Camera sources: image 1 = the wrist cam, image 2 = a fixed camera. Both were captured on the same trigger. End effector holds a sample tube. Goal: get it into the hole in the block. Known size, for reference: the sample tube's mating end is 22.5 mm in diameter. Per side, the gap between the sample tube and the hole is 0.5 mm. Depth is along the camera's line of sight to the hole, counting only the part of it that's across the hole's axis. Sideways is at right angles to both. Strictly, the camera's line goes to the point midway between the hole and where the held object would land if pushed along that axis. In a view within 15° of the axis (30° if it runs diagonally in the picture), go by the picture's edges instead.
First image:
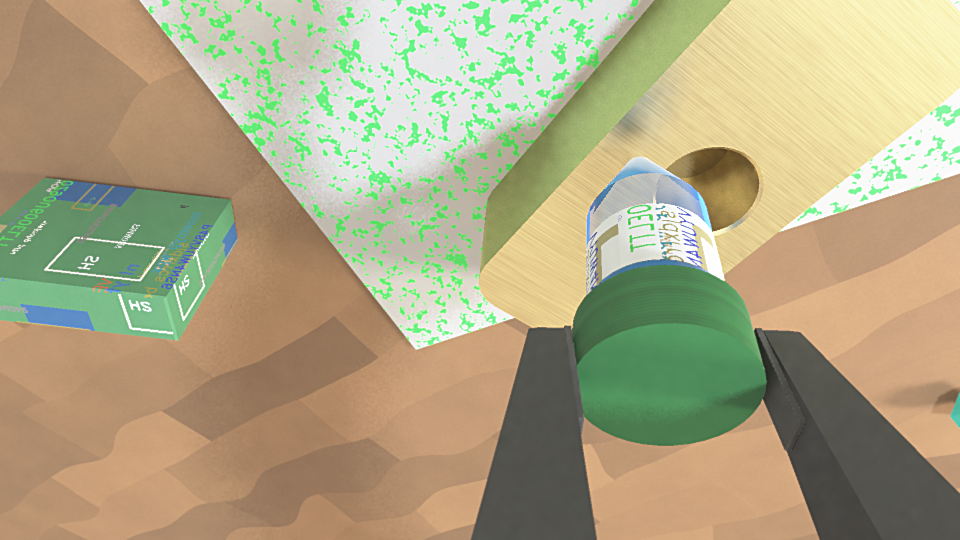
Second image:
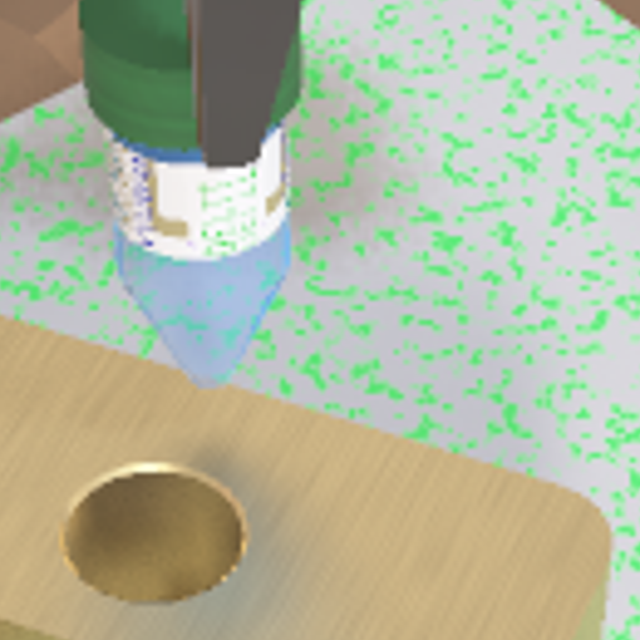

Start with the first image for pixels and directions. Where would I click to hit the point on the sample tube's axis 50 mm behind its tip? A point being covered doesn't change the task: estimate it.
(659, 335)
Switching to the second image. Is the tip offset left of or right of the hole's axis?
Right
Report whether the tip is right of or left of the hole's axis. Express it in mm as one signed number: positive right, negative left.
+7.9
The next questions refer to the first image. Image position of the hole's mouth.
(707, 194)
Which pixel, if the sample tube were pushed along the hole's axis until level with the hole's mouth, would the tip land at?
(634, 148)
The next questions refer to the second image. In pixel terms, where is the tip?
(210, 375)
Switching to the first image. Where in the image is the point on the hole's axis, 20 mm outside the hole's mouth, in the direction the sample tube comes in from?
(727, 245)
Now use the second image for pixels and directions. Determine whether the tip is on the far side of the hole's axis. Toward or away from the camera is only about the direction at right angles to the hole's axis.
Yes
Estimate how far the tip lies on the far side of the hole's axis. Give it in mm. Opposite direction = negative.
+20.4
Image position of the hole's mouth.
(153, 532)
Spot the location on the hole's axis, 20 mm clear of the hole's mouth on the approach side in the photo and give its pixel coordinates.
(150, 426)
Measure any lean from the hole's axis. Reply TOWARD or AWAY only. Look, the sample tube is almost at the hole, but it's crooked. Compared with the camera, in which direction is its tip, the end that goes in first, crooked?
TOWARD
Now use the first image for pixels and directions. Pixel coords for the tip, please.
(639, 168)
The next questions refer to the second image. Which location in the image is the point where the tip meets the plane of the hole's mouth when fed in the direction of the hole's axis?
(210, 419)
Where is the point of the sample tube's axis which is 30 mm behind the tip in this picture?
(200, 201)
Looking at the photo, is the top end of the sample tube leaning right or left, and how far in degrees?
Left, 1.9°
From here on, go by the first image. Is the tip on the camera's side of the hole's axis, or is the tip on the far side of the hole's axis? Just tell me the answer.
Camera's side
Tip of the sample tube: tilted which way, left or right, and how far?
3.6° to the right
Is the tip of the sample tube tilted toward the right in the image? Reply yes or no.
yes
